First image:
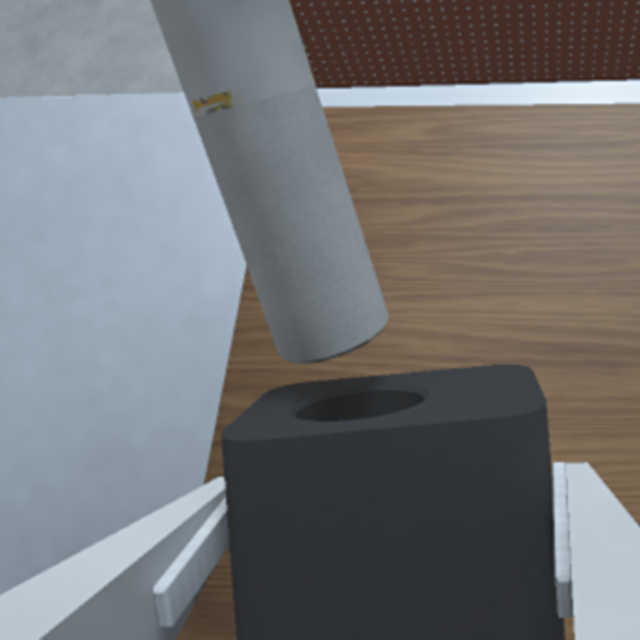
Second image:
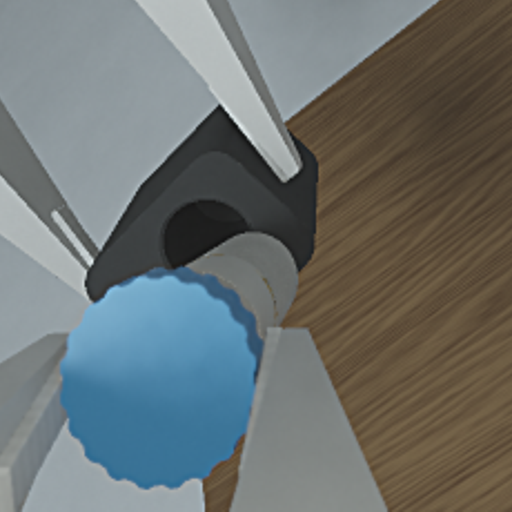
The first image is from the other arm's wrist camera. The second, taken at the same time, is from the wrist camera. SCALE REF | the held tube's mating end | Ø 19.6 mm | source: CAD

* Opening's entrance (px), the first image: (360, 401)
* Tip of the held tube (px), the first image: (336, 338)
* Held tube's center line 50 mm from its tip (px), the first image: (240, 56)
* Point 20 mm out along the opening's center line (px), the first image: (351, 277)
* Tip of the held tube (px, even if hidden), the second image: (253, 278)
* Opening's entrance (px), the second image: (207, 244)
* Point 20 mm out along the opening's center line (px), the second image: (194, 285)
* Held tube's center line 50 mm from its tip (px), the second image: (212, 322)
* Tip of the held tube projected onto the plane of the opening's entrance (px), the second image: (256, 260)
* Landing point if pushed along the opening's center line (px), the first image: (340, 388)

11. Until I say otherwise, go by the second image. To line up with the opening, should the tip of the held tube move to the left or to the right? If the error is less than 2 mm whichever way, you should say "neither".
Left

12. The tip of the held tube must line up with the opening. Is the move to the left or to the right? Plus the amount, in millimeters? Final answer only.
Left, 11.7 mm

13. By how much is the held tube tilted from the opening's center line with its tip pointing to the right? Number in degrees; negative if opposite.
7

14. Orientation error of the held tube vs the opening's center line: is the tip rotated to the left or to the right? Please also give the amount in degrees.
Right, 7°

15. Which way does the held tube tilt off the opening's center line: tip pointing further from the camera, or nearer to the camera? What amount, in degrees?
Further, 16°

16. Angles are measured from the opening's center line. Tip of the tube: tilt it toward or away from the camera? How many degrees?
Toward, 16°

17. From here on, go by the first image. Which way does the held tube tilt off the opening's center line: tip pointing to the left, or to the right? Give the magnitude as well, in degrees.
Right, 13°
